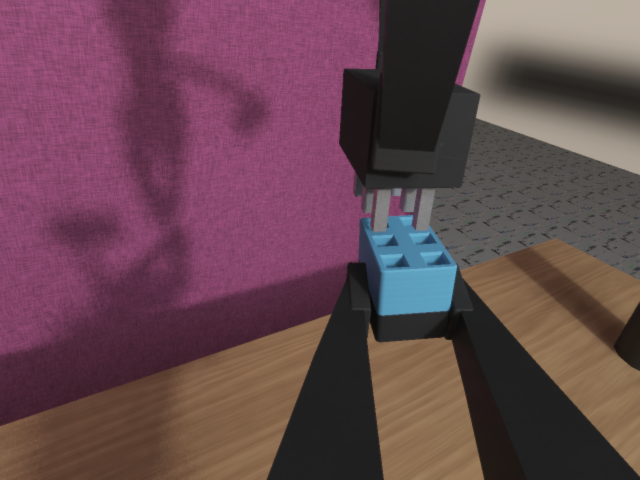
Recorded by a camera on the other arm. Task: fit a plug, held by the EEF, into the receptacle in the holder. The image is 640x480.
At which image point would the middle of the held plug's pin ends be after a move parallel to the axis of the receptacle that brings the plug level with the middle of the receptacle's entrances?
(385, 239)

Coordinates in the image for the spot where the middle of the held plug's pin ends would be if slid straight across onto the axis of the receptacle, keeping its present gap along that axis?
(406, 209)

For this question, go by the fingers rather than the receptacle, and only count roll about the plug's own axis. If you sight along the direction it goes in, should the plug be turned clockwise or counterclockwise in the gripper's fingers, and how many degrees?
Clockwise, 13 degrees

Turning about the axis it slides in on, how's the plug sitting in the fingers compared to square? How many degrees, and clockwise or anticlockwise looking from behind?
13 degrees anticlockwise

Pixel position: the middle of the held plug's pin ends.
(387, 209)

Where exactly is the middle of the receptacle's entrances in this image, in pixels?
(403, 239)

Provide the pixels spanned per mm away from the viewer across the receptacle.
1.5

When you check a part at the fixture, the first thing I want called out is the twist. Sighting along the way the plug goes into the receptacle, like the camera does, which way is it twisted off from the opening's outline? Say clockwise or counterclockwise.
counterclockwise

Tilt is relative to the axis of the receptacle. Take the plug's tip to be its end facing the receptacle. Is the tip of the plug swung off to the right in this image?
No.

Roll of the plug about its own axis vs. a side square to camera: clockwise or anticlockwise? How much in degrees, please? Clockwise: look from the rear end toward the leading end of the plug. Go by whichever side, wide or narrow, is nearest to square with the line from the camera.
anticlockwise, 18°

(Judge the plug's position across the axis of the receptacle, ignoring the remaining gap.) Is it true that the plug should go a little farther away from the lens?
Yes

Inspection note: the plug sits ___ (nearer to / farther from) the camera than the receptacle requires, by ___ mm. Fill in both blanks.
Nearer to, 1.2 mm

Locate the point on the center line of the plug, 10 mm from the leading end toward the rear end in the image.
(391, 178)

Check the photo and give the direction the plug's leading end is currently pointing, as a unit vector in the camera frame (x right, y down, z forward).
[-0.04, 0.88, 0.48]

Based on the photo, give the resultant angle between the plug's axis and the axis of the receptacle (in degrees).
3°
